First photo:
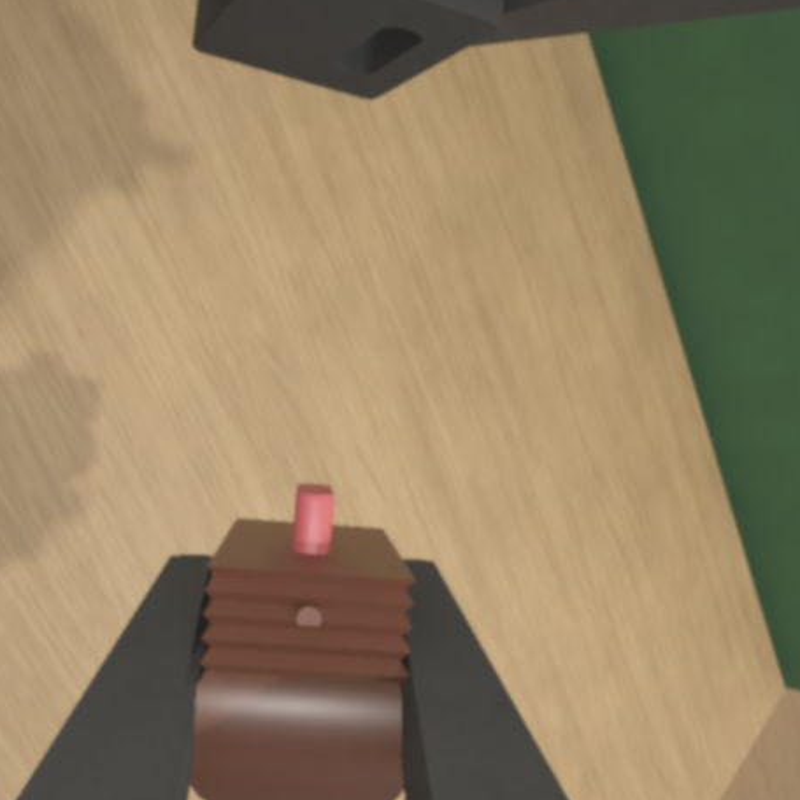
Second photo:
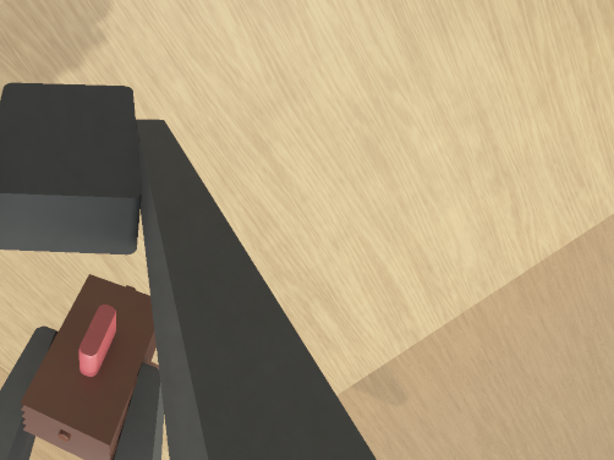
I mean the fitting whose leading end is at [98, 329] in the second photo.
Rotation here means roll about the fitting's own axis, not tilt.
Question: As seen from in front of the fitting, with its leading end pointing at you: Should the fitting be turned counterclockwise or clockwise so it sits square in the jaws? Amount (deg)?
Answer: 0°
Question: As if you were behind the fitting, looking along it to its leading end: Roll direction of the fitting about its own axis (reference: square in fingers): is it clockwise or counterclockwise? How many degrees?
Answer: 0°
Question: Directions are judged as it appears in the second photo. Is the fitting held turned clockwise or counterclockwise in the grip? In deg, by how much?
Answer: 0°
